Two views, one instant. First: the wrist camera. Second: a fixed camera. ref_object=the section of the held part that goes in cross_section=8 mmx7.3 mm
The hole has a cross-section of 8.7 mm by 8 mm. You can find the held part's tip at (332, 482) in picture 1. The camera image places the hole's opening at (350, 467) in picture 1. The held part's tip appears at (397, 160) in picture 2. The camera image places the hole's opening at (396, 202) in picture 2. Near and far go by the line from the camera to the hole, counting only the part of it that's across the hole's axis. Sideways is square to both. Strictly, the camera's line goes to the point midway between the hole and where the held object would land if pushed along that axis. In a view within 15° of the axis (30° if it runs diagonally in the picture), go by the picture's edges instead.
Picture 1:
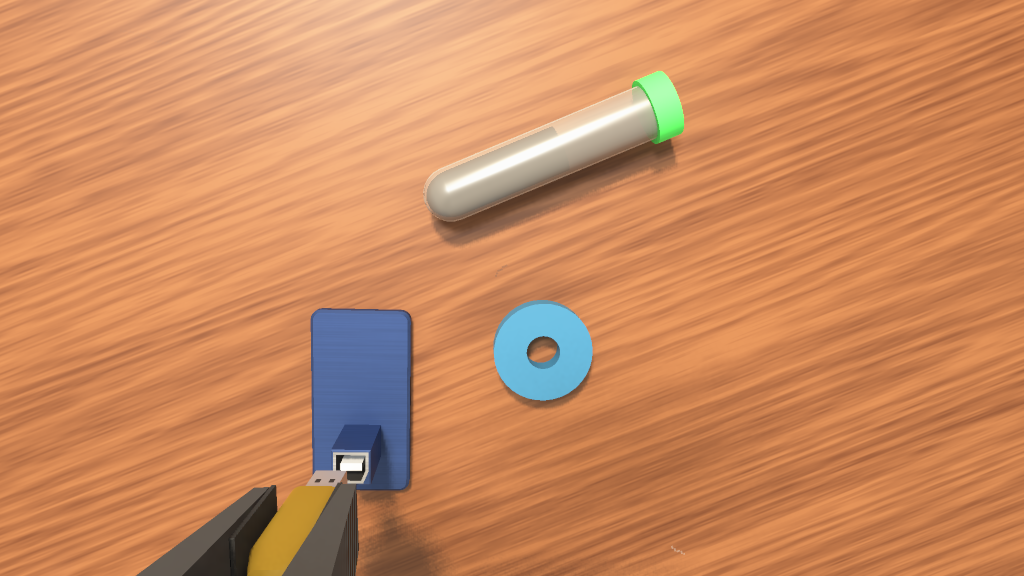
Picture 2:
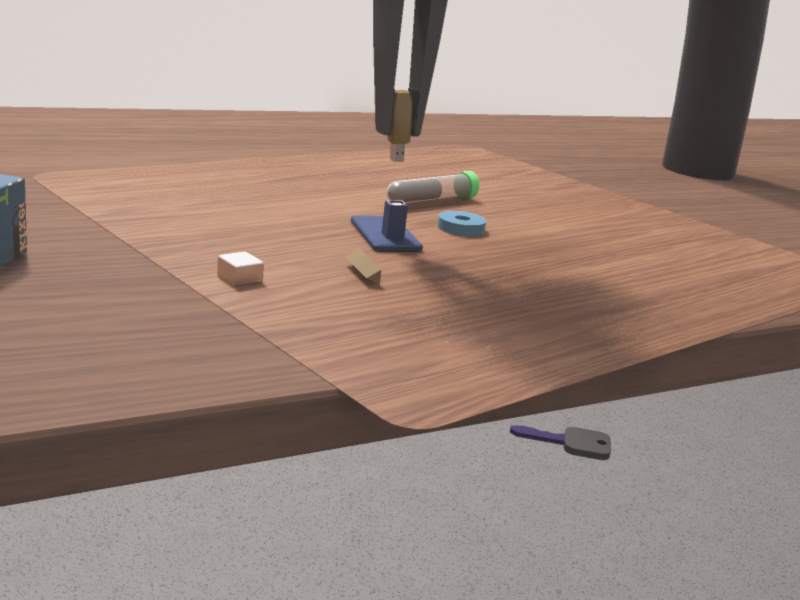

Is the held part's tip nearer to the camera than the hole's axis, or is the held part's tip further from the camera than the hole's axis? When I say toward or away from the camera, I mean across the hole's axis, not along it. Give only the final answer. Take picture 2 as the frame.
further
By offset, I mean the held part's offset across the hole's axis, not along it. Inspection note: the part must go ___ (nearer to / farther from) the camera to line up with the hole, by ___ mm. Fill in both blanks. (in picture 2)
Nearer to, 6 mm
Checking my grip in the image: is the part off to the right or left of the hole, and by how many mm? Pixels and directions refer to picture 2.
Left, 2 mm
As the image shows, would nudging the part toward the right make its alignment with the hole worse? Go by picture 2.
No
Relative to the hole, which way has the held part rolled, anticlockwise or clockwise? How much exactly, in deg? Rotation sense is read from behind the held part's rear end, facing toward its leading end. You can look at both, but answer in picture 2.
3 deg anticlockwise
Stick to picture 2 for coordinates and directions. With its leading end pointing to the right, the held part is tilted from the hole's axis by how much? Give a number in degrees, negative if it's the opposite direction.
+3
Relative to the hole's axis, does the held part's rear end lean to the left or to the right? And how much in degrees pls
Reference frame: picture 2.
3 deg left
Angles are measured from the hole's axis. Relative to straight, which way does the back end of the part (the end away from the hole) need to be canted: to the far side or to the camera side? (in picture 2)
Far side
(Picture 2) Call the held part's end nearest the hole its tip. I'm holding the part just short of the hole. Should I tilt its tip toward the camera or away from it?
Toward the camera.
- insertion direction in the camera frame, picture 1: [-0.06, -0.15, 0.99]
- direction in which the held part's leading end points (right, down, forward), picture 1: [0.03, -0.20, 0.98]
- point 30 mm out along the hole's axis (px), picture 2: (402, 154)
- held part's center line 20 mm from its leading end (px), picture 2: (399, 128)
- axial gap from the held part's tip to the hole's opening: 25 mm
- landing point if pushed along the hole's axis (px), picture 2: (393, 199)
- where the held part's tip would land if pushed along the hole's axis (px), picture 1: (350, 446)
